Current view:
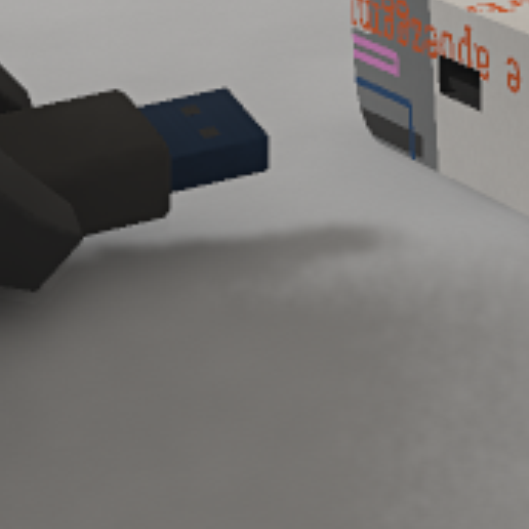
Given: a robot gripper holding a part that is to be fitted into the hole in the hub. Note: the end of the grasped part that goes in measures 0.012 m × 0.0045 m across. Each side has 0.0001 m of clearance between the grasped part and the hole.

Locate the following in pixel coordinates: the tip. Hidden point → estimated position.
(248, 128)
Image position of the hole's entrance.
(459, 82)
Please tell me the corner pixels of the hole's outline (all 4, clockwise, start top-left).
(437, 53), (480, 71), (482, 112), (439, 93)
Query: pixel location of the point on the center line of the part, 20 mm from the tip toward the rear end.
(74, 167)
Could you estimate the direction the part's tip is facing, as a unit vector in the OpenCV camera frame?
[0.84, -0.15, 0.51]
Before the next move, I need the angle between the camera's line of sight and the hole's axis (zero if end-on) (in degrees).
68°
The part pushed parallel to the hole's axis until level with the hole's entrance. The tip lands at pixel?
(461, 94)
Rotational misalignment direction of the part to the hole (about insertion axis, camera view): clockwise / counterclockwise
clockwise
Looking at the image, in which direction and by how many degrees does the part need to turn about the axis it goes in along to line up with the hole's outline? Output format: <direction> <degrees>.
counterclockwise 17
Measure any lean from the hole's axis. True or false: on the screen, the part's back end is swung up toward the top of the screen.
False
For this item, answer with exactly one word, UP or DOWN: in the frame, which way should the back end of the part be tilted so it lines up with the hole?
UP
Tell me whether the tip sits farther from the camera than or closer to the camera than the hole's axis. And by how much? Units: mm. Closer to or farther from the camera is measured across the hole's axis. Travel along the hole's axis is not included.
0 mm
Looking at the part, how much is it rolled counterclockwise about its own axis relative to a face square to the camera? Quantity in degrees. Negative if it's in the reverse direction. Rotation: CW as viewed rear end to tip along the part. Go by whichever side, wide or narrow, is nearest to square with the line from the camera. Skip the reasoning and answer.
-32
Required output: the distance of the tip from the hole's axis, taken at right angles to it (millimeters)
1 mm
